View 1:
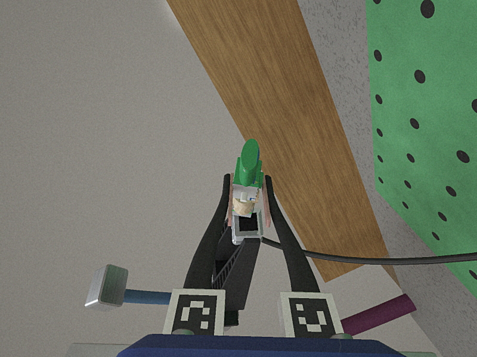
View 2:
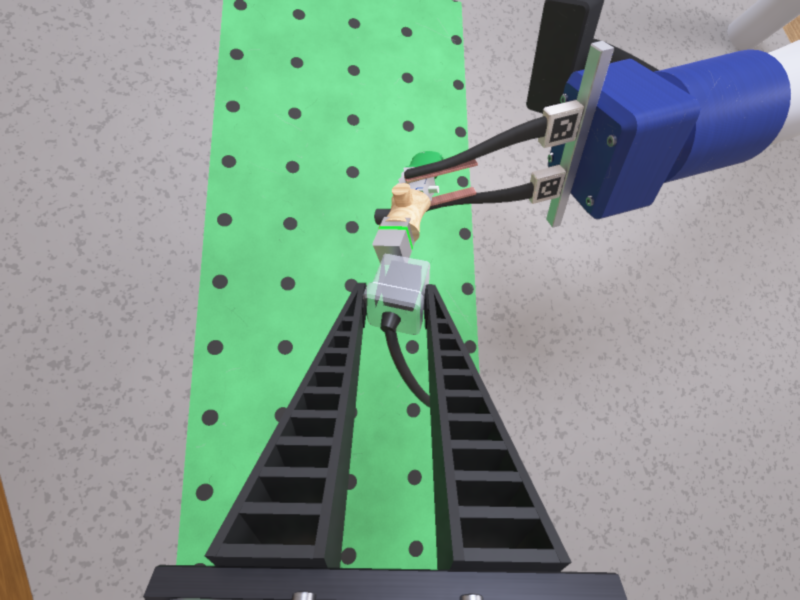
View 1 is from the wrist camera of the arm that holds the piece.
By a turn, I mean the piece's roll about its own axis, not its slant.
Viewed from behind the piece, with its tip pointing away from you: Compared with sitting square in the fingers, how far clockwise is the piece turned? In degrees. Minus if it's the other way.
+7
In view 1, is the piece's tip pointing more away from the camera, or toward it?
Away
